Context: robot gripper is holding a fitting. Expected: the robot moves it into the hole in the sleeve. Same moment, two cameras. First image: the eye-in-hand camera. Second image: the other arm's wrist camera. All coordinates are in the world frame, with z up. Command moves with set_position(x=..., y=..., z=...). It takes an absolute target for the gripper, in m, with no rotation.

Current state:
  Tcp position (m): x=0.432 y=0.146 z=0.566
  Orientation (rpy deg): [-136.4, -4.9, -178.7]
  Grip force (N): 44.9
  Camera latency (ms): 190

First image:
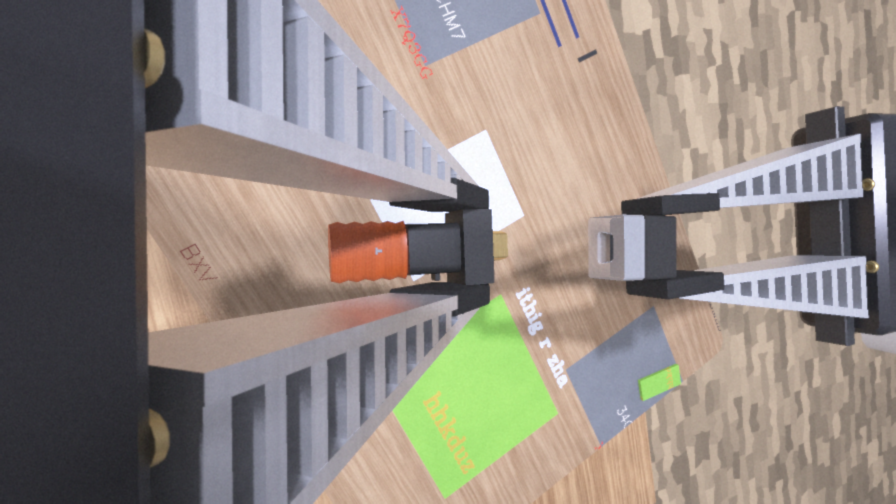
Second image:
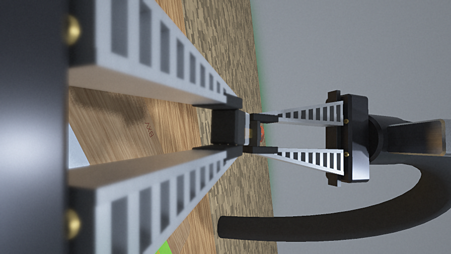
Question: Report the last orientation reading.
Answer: [-136.4, -4.9, -178.7]
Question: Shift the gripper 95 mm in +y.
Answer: set_position(x=0.432, y=0.241, z=0.566)
